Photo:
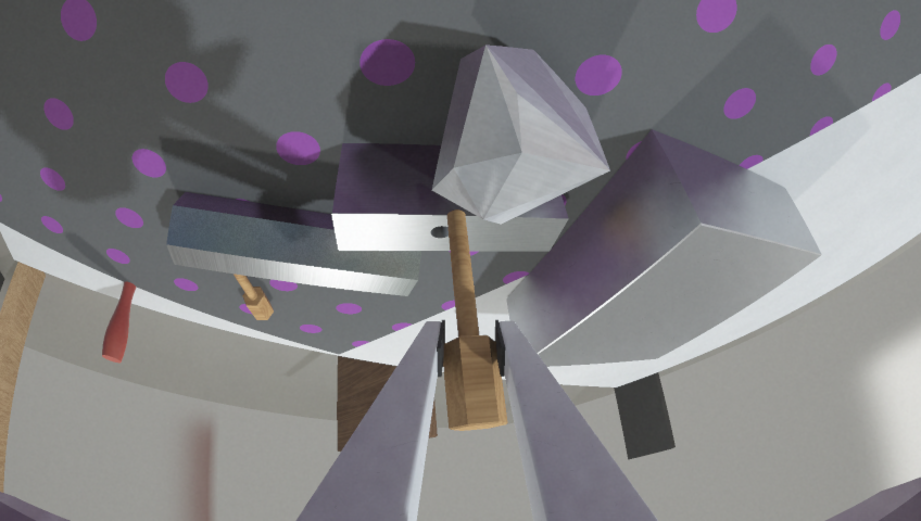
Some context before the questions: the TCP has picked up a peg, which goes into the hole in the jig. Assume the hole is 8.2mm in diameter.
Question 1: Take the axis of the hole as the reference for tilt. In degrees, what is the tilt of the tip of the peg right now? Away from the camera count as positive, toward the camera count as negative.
-2°
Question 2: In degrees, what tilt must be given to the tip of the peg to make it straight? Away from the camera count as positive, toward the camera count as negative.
+2°
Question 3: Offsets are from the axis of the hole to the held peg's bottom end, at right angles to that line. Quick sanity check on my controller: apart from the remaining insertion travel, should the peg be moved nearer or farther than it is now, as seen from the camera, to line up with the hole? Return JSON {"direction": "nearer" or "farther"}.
{"direction": "farther"}
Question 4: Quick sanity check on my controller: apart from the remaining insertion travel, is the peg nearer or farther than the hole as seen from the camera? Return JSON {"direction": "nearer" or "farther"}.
{"direction": "nearer"}
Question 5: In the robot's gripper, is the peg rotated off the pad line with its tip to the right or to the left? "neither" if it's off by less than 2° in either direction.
Left
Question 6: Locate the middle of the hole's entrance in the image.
(441, 232)
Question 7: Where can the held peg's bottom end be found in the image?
(455, 213)
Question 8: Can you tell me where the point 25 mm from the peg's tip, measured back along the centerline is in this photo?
(462, 275)
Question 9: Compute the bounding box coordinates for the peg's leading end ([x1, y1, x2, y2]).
[449, 209, 462, 217]
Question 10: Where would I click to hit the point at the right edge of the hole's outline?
(451, 231)
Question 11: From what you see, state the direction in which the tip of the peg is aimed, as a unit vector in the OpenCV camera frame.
[-0.10, -0.86, 0.51]
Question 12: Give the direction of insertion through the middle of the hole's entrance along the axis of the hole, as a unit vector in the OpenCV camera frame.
[-0.10, -0.84, 0.54]
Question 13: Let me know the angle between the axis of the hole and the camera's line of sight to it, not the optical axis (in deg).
55
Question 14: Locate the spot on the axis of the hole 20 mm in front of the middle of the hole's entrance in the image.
(444, 277)
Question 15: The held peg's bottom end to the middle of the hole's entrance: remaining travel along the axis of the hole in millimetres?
1.3 mm
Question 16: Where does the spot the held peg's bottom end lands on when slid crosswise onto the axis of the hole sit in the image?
(441, 235)
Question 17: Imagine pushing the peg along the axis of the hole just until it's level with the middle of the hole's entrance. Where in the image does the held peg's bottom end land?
(455, 210)
